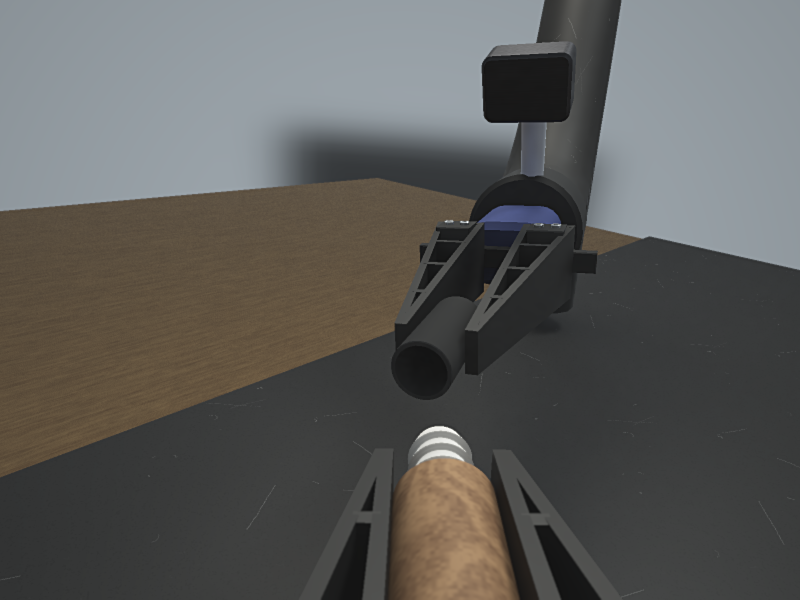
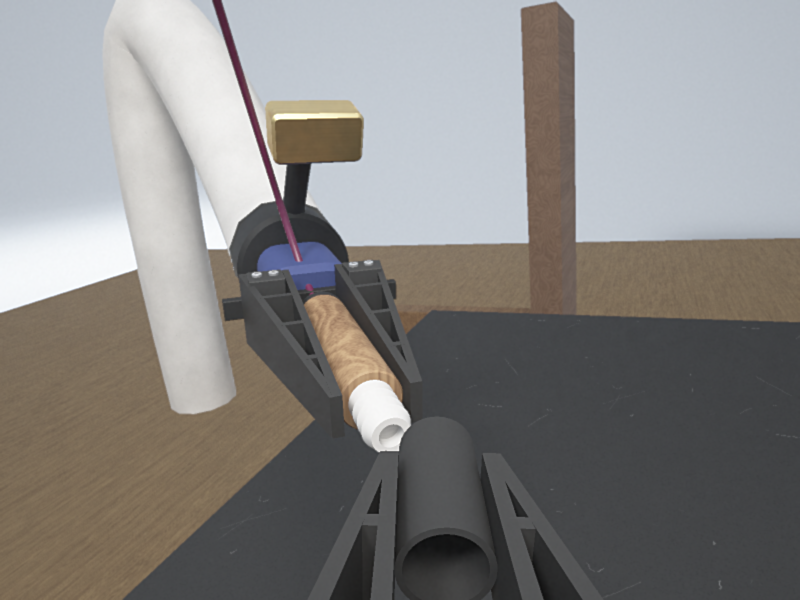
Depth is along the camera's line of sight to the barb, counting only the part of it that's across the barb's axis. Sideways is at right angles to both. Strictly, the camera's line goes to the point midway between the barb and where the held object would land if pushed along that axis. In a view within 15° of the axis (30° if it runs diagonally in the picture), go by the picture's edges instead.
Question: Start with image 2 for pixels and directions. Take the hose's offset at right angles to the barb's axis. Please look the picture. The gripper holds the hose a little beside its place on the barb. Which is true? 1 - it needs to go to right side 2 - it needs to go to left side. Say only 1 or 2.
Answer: 2
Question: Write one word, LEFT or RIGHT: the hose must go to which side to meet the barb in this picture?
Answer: LEFT
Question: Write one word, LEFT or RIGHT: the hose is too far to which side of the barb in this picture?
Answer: RIGHT
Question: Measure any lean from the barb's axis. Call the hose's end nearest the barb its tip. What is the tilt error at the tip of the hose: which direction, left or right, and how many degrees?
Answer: Right, 16°
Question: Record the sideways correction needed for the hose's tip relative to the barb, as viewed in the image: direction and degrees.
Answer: Left, 16°
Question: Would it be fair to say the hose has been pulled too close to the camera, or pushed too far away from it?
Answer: pulled
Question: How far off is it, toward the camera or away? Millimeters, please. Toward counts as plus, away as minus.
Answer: +7.6 mm
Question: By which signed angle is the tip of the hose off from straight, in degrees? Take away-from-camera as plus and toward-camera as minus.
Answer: +12°
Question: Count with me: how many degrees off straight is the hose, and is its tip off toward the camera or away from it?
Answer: 12 degrees, away from the camera.
